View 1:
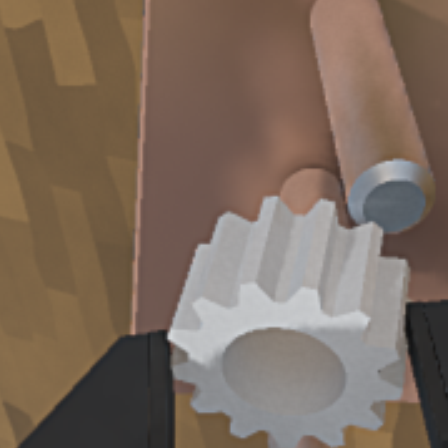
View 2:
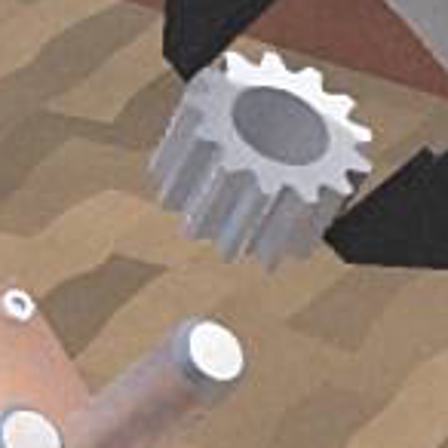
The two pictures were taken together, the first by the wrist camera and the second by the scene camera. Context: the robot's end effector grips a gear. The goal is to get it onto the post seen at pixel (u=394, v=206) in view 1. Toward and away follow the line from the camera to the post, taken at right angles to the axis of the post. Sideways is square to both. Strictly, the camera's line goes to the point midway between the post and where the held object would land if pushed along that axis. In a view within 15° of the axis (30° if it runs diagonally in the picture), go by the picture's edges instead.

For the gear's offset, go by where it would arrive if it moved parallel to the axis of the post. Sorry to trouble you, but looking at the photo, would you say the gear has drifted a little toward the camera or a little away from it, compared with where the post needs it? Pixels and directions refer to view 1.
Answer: toward
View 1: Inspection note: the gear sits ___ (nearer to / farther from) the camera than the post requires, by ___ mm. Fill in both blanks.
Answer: Nearer to, 7 mm
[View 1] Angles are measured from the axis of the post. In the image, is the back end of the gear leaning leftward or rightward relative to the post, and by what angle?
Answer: Leftward, 14°
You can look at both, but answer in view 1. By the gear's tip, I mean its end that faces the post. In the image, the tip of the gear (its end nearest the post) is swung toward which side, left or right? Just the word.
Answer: right
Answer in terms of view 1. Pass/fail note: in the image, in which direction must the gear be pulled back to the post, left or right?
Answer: Right
